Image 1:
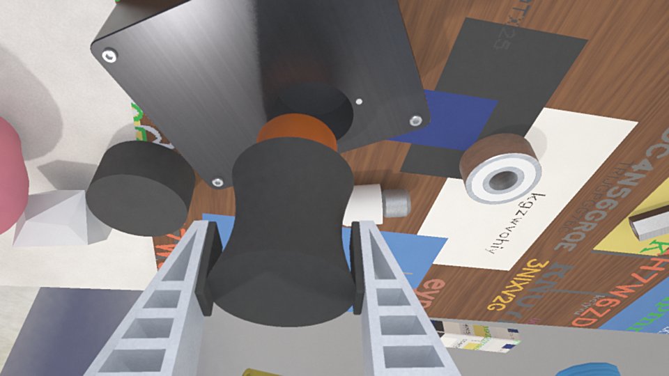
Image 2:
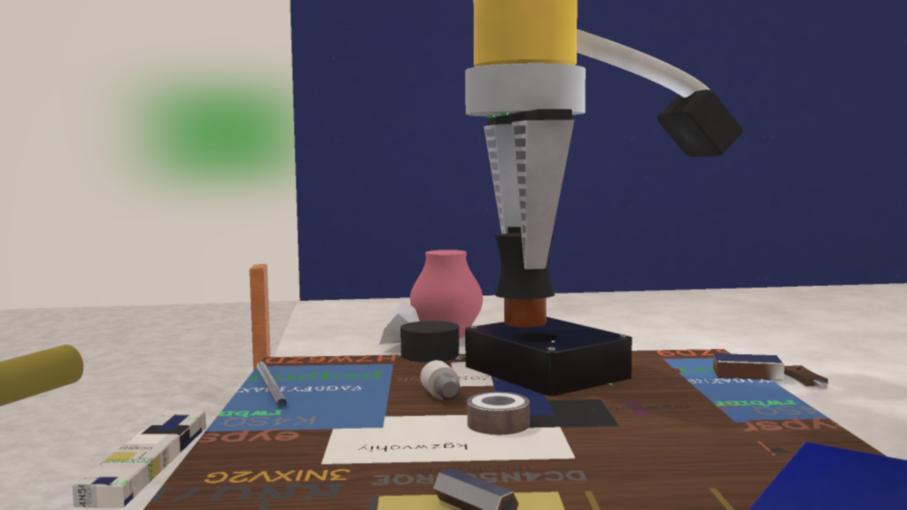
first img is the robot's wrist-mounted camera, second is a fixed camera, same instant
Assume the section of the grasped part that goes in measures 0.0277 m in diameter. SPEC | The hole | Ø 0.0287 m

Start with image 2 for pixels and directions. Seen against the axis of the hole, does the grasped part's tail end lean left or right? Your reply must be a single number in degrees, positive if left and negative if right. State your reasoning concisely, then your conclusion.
Tip at (525, 323)
30 mm back along its center line: (524, 278)
If it were straight, that would be at (525, 278)
The difference has a component of 0.4 px left
At about 1.54 px/mm, that's 0.4 / 1.54 = 0.3 mm
Its tail end leans asin(0.3 / 30) = 1° that way, so its tip points right
Answer: 1
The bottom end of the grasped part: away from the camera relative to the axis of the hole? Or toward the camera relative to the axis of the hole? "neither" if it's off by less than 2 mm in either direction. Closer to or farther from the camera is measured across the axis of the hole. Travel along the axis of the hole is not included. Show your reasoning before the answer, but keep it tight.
Image 2: tip at (525, 323), hole at (535, 337)
Image 1: tip at (297, 143), hole at (312, 116)
Let g be the gap along the axis, d the offset away from image 2's camera, and s the offset to the right in image 2
s ≈ -6.8 mm
In image 2 it looks 8.8 mm out along the axis: 0.98 g + 0.22 d = 8.8
In image 1 it looks -5.4 mm across the axis (right is positive): -0.96 d + 0.28 s = -5.4
Solving: g = 8.2 mm, d = 3.6 mm
Answer: Away
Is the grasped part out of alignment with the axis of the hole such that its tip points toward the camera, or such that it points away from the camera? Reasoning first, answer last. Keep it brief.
If it were straight, the grasped part would be seen about 78° from end-on
It's seen about 81° from end-on
Its tail end leans 81 - 78 = 3° away from the camera, so its tip points toward the camera
Answer: Toward
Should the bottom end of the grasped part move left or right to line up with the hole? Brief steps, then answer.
Tip at (525, 323), hole at (535, 337)
Gap along the axis ≈ 8.2 mm
Pushed straight in, it lands at (525, 335)
Its miss has a component of 10.5 px left
Scale that way ≈ 1.53 px/mm
Offset = 10.5 / 1.53 = 6.9 mm
Answer: Right
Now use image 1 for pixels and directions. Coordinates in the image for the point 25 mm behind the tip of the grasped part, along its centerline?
(291, 197)
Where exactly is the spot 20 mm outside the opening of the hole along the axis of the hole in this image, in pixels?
(312, 155)
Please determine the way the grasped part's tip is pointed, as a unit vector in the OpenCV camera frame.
[0.01, -0.73, 0.68]
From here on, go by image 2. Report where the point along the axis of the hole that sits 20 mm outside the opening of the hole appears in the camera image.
(535, 307)
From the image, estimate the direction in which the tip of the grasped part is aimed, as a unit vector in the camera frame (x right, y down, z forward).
[0.02, 1.00, 0.08]
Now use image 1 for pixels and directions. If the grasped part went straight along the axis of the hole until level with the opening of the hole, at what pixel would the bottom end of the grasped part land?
(297, 128)
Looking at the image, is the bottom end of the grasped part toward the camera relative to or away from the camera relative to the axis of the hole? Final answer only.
Away
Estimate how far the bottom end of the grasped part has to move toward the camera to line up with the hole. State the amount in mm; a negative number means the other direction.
5.7
